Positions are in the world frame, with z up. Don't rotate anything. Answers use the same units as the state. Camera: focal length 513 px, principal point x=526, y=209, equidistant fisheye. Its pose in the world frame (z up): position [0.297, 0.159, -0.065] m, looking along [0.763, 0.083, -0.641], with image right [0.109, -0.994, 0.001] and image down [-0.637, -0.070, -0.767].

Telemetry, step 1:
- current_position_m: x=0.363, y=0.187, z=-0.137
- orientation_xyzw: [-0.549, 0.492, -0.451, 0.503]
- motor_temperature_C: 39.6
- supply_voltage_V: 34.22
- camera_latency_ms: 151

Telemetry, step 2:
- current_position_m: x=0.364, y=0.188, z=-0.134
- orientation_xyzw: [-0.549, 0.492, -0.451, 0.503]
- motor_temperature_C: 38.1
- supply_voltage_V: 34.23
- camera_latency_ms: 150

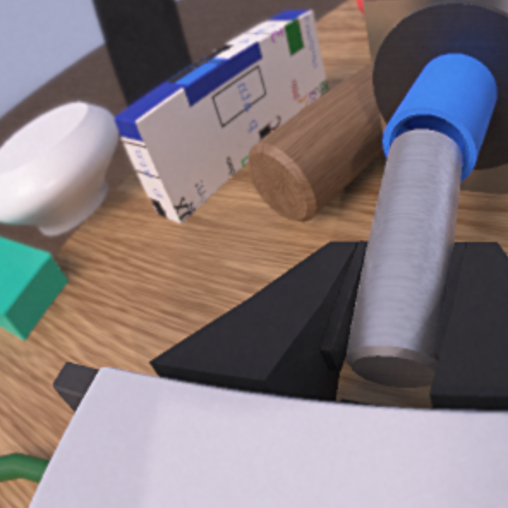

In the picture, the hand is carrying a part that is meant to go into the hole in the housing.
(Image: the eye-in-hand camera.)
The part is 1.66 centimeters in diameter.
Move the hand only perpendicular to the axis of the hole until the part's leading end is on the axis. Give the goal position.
x=0.364, y=0.188, z=-0.134
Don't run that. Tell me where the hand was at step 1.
x=0.363, y=0.187, z=-0.137
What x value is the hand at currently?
0.364
